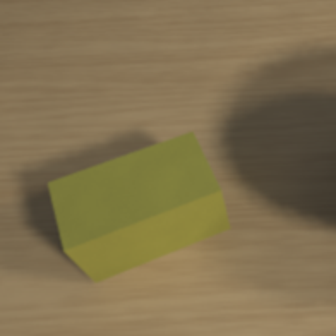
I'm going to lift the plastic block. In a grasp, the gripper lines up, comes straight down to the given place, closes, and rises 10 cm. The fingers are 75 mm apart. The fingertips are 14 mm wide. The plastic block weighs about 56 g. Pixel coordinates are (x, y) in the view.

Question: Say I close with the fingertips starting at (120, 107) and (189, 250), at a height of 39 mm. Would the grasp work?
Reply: No
